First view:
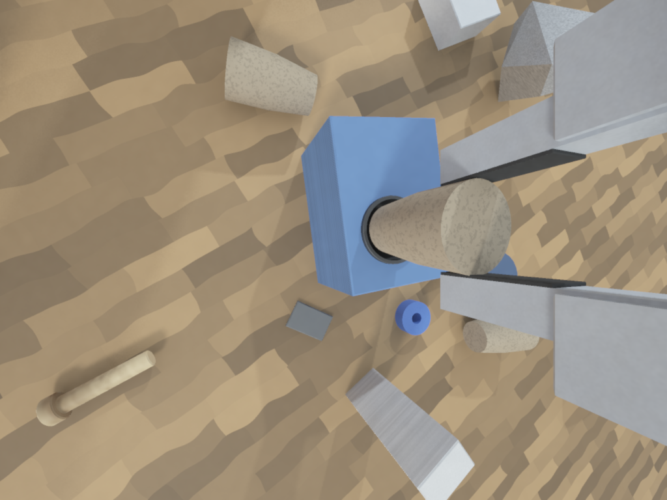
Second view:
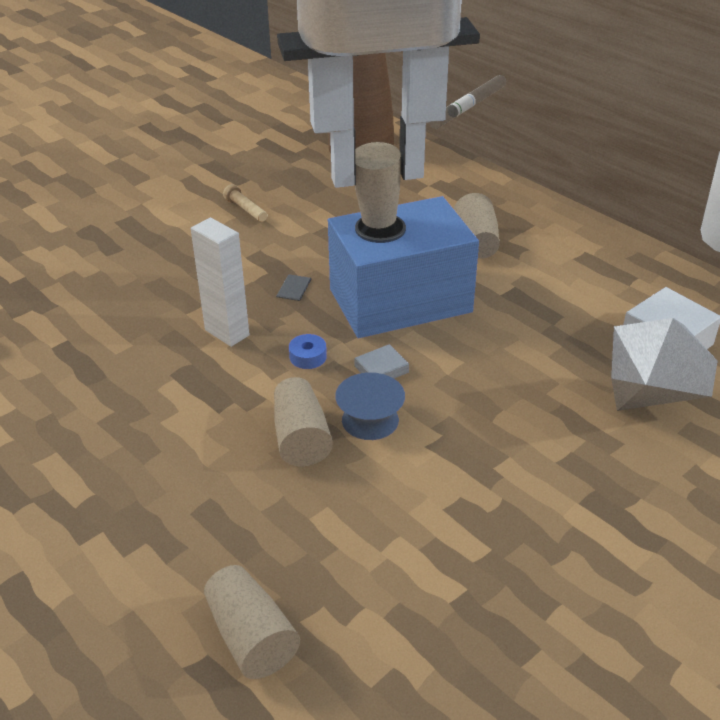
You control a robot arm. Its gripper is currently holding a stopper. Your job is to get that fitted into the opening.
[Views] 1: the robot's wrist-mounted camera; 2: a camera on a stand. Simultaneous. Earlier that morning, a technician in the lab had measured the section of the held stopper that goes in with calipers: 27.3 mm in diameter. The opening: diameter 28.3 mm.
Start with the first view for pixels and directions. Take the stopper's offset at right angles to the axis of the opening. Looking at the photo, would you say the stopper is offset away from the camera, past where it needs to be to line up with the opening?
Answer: No
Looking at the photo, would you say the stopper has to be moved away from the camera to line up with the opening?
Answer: Yes
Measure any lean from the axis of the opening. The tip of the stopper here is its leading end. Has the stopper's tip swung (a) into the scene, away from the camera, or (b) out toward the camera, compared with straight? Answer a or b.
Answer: b
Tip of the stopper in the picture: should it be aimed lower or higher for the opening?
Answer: lower
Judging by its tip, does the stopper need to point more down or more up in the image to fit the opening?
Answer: down
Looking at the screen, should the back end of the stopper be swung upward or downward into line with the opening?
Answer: upward
